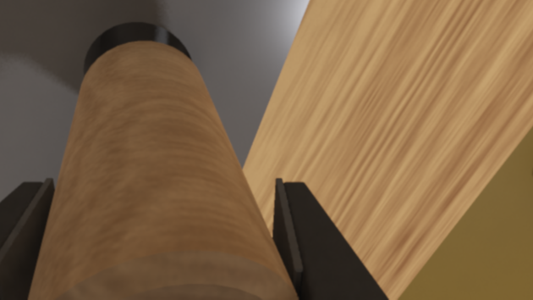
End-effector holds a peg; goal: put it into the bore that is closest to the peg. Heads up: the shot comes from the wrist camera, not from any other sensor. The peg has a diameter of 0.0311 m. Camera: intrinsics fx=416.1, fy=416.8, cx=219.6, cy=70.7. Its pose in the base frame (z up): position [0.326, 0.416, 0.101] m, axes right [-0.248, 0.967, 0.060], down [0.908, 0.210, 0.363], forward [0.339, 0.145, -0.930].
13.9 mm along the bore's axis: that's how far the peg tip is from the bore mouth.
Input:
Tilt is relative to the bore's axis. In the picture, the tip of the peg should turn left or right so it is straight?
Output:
right

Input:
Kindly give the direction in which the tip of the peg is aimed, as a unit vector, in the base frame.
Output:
[0.03, -0.14, -0.99]

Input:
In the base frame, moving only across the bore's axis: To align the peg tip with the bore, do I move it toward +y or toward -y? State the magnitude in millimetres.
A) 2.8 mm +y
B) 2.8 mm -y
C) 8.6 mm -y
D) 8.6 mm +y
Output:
B

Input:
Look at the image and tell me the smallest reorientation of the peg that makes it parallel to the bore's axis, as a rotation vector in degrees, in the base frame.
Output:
[8, 2, 0]

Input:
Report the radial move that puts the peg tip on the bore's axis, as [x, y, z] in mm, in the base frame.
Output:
[0.3, -2.8, 0.0]

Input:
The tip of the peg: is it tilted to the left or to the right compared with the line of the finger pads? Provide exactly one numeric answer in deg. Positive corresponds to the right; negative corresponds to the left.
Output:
-12
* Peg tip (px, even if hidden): (144, 96)
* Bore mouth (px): (139, 75)
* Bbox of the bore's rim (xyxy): [83, 22, 194, 123]
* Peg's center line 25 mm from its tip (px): (148, 148)
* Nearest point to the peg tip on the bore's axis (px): (132, 95)
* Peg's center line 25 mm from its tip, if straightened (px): (130, 149)
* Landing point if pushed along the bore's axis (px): (149, 76)
